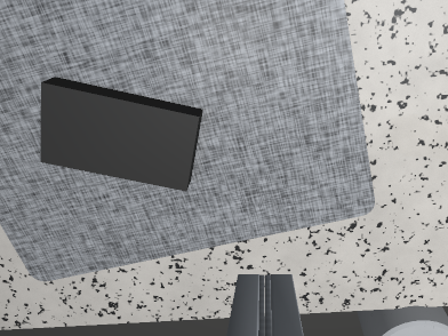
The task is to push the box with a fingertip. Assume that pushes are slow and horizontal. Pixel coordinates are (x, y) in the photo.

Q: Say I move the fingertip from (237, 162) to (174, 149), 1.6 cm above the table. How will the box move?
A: It slides along with almost no turn.
